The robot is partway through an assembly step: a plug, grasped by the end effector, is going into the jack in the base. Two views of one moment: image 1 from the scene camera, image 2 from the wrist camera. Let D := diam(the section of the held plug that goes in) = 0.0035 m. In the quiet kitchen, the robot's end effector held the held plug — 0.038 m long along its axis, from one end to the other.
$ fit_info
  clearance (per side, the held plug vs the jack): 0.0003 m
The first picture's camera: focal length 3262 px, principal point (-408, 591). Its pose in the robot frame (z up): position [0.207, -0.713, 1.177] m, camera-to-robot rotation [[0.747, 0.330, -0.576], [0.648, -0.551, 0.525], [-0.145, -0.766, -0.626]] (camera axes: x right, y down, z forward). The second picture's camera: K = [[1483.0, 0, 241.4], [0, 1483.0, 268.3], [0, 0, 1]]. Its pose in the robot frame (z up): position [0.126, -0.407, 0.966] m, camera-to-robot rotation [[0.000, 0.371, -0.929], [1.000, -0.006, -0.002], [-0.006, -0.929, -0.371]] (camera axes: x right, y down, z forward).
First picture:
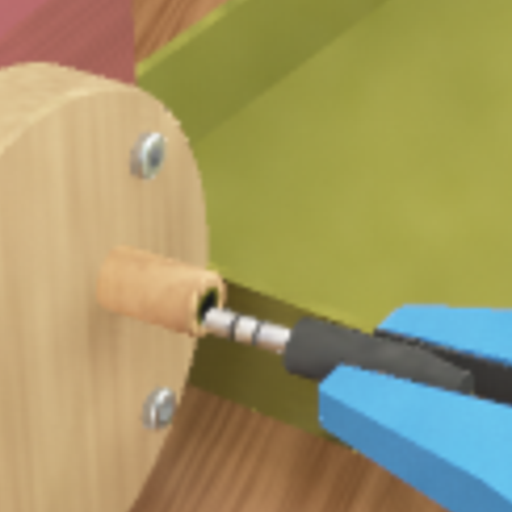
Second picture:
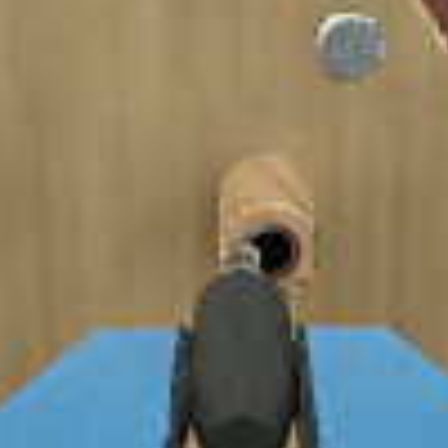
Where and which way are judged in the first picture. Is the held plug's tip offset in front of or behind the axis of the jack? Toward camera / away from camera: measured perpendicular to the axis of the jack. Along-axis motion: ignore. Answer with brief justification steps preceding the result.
The first picture: tip at (208, 319), jack at (207, 306)
The second picture: tip at (240, 258), jack at (269, 251)
Let g be the gap along the axis, d the offset away from the first picture's camera, and s the offset downward in the first picture
s ≈ 1.6 mm
In the first picture it looks 0.7 mm out along the axis: 0.89 g + 0.45 d = 0.7
In the second picture it looks -2.6 mm across the axis (right is positive): 0.73 d - 0.68 s = -2.6
Solving: g = 1.8 mm, d = -2.1 mm
Answer: in front
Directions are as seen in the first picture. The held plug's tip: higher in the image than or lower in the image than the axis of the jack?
lower
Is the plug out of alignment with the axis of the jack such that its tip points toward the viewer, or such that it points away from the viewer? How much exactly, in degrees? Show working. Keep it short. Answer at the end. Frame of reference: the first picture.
Tip at (208, 319)
30 mm back along its center line: (407, 376)
If it were straight, that would be at (406, 383)
The difference has a component of 2.0 px toward the viewer
At about 3.14 px/mm, that's 2.0 / 3.14 = 0.6 mm
Its back end leans asin(0.6 / 30) = 1° that way, so its tip points away from the viewer
Answer: 1 degree away
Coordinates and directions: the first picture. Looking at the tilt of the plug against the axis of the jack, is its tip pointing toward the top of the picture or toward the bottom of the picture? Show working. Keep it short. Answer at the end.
Tip at (208, 319)
30 mm back along its center line: (407, 376)
If it were straight, that would be at (406, 383)
The difference has a component of 6.9 px toward the top of the picture
At about 7.73 px/mm, that's 6.9 / 7.73 = 0.9 mm
Its back end leans asin(0.9 / 30) = 2° that way, so its tip points toward the bottom of the picture
Answer: down
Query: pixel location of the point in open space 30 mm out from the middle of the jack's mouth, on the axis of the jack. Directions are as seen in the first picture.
(404, 370)
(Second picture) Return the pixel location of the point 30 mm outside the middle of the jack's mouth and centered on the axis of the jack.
(276, 402)
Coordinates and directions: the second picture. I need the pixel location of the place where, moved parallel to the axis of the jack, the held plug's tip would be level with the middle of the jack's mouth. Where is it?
(240, 251)
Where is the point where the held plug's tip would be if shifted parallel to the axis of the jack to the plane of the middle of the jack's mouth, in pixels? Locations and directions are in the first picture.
(197, 315)
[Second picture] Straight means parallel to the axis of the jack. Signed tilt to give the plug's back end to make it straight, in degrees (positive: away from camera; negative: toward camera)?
+2°
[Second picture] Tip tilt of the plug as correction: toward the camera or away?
As correction, the tip should be tilted 2° toward the camera.
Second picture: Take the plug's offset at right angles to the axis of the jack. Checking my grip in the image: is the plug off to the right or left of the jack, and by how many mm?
Left, 2.6 mm
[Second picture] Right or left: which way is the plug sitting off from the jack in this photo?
left
